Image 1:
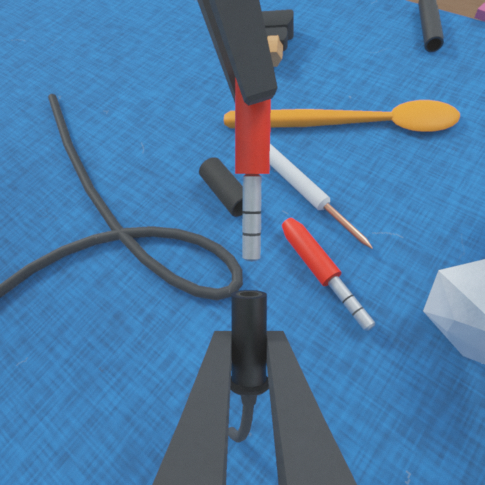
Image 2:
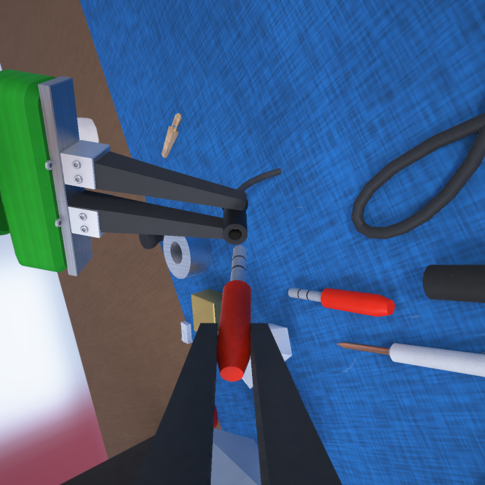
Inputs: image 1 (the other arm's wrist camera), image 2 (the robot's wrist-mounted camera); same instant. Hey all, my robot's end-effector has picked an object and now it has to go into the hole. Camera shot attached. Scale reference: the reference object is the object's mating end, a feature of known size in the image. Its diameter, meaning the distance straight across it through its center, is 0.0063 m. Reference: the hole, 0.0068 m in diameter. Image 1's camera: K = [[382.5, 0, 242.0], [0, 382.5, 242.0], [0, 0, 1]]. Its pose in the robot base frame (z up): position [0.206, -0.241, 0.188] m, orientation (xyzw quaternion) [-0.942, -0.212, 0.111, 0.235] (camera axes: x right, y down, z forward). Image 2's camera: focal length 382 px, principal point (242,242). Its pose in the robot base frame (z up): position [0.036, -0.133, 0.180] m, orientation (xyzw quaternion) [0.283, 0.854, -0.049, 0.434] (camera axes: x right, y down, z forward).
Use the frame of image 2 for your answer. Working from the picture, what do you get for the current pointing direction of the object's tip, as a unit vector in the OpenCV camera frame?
[0.03, -0.56, 0.83]
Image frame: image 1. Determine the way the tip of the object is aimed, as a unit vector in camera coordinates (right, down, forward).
[-0.01, 0.99, 0.17]
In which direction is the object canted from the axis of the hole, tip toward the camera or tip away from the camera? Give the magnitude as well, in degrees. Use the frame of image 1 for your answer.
3.2° away
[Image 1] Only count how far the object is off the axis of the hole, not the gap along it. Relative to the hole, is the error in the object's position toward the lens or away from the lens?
Away from the lens
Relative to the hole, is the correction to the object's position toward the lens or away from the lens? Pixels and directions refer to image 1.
Toward the lens
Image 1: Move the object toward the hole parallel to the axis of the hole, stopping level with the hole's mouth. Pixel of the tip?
(251,292)
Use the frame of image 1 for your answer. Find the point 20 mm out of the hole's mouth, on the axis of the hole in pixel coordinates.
(249,237)
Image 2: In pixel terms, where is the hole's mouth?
(235,234)
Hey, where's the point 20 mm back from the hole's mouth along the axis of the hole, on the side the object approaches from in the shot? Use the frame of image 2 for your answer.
(235,258)
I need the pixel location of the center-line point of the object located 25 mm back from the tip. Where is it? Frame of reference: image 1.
(252,188)
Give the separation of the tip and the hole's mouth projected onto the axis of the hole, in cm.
1.17
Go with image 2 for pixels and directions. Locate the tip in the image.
(239,249)
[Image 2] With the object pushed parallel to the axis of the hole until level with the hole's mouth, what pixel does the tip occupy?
(239,236)
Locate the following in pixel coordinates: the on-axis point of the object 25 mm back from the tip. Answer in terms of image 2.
(237,283)
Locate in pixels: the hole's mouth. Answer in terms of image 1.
(249,294)
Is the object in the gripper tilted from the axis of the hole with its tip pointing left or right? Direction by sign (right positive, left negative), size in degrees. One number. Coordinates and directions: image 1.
-0.4
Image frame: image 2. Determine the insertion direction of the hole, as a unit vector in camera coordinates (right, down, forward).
[-0.03, -0.56, 0.83]
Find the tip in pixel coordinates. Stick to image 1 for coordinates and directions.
(251,260)
